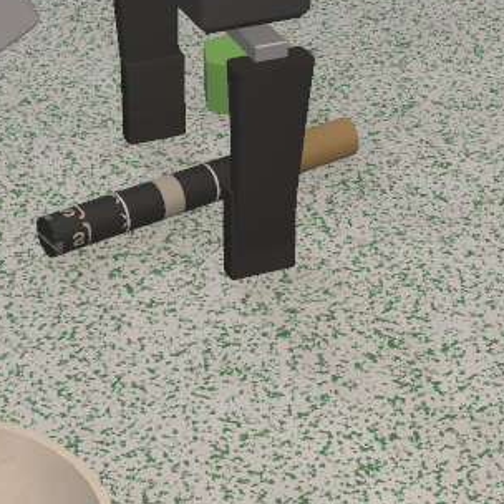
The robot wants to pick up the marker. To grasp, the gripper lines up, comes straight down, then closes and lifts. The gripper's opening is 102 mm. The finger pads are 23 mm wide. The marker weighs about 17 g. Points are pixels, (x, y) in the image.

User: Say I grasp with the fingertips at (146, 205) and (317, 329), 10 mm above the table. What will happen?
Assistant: A finger hits the marker on the way in.
